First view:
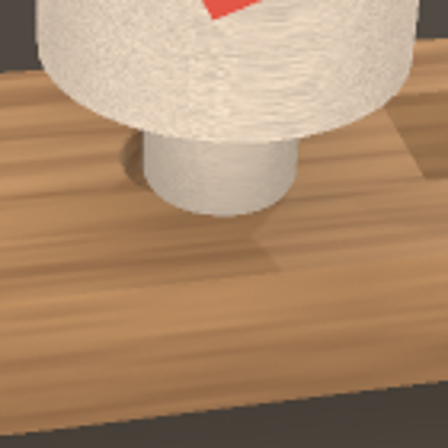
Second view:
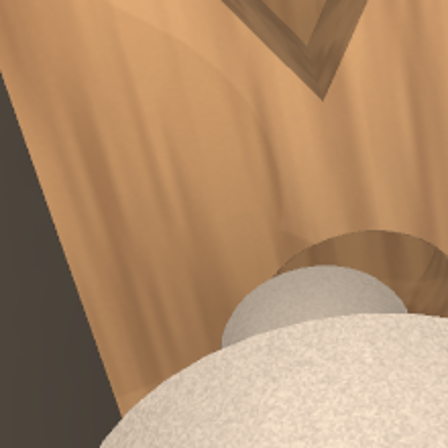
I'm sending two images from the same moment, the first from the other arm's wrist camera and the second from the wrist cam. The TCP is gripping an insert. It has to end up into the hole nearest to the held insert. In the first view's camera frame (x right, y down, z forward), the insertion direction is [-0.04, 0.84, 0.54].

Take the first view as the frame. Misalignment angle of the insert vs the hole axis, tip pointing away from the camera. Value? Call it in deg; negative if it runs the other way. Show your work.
If it were straight, the insert would be seen about 57° from end-on
It's seen about 56° from end-on
Its rear end leans 57 - 56 = 1° towards the camera, so its tip points away from the camera
=> 1
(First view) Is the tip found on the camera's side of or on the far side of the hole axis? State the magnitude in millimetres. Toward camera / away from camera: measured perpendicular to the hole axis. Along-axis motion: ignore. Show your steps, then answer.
The first view: tip at [219, 173], hole at [203, 155]
The second view: tip at [315, 335], hole at [361, 315]
Let g be the gap along the axis, d the offset away from the first view's camera, and s the offset to the right in the first view
s ≈ 2.7 mm
In the first view it looks -2.9 mm out along the axis: 0.84 g + 0.54 d = -2.9
In the second view it looks -6.5 mm across the axis (right is positive): 0.96 d - 0.28 s = -6.5
Solving: g = 0.4 mm, d = -6.0 mm
=> 6.0 mm to the camera's side
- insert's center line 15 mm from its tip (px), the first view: [222, 95]
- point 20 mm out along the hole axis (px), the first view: [205, 50]
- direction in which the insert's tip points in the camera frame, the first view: [-0.05, 0.84, 0.55]
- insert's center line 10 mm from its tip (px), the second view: [327, 399]
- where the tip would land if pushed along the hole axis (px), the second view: [315, 333]
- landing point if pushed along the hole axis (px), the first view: [219, 175]
